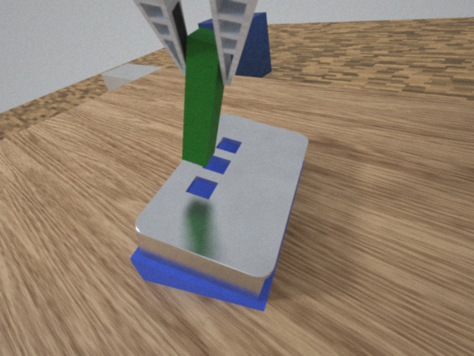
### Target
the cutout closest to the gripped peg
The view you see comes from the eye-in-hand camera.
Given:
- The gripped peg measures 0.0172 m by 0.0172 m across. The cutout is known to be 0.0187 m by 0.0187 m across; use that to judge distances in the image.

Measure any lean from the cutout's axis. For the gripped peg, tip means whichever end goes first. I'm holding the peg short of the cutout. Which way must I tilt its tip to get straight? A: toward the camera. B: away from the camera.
A
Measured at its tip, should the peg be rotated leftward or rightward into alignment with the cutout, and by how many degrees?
Rightward, 3.6°
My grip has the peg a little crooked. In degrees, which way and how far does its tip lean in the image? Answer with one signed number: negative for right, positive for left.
3.6°
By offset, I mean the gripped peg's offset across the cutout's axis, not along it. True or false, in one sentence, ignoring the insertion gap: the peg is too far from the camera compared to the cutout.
True, it is too far from the camera.
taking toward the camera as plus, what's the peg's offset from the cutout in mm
-3.3 mm
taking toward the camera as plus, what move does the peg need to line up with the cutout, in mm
+3.3 mm
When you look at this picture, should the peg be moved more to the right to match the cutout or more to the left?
right
